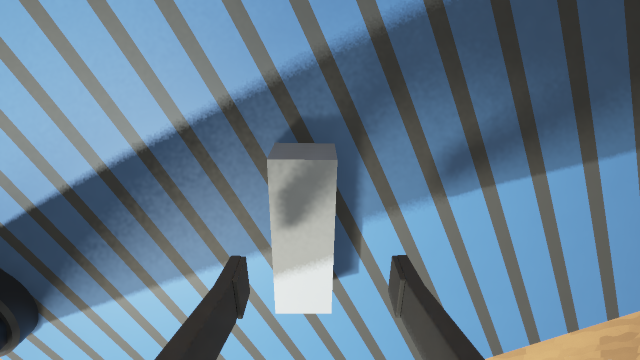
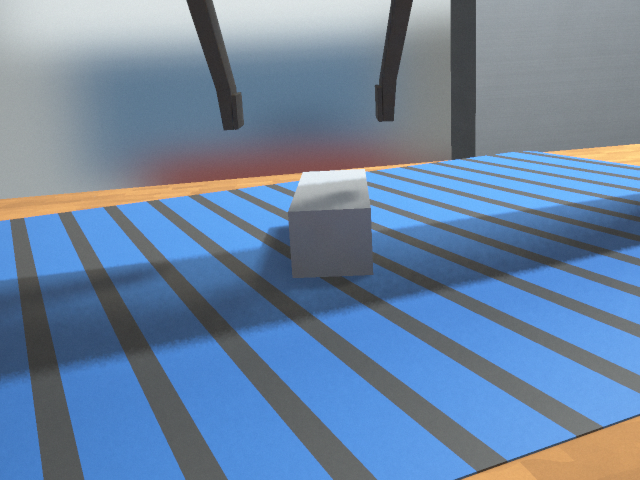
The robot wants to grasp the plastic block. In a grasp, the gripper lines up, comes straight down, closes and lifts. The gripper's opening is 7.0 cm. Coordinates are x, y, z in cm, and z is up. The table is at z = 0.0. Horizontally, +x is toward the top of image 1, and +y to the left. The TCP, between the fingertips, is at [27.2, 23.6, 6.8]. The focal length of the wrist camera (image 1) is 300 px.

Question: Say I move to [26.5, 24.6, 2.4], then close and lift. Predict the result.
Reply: It's held firmly, and lifts cleanly.

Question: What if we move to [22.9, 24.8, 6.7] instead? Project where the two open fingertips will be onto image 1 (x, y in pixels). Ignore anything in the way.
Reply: [234, 335] and [361, 334]

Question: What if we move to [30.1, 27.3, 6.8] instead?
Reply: [163, 223] and [316, 222]

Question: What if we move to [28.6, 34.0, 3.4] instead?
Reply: [79, 215] and [200, 214]

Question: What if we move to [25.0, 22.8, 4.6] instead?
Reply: [274, 277] and [392, 276]

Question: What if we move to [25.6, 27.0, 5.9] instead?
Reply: [193, 286] and [322, 286]

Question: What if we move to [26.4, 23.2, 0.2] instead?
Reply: [275, 219] and [374, 219]

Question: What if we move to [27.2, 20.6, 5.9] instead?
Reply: [309, 261] and [443, 260]

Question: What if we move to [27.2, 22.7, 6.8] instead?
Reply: [268, 274] and [409, 273]
